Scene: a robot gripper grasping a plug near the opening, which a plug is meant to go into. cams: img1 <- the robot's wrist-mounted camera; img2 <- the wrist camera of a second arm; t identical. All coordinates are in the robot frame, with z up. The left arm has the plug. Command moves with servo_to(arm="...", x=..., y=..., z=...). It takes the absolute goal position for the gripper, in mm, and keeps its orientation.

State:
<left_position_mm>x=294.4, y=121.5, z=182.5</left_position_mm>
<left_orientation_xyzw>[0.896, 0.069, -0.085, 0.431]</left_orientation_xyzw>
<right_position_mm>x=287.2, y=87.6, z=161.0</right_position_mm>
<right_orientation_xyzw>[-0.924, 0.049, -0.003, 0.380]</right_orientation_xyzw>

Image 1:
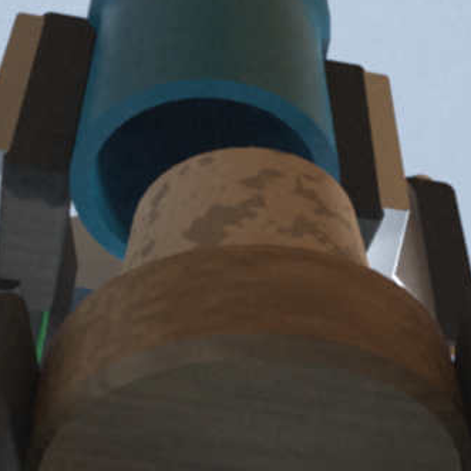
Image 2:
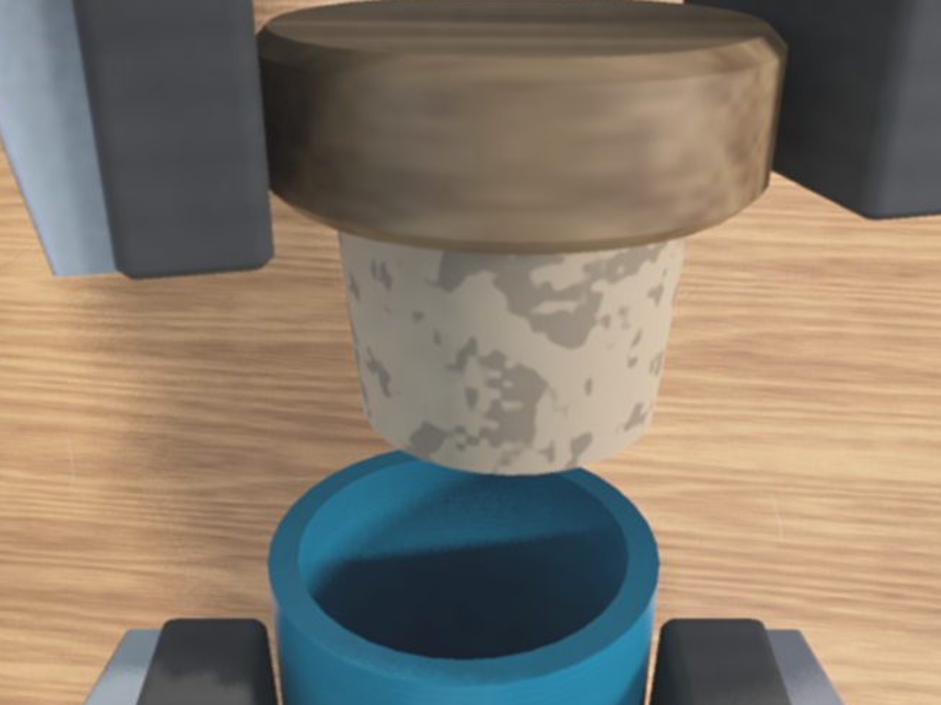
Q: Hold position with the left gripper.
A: servo_to(arm="left", x=294.4, y=121.5, z=182.5)
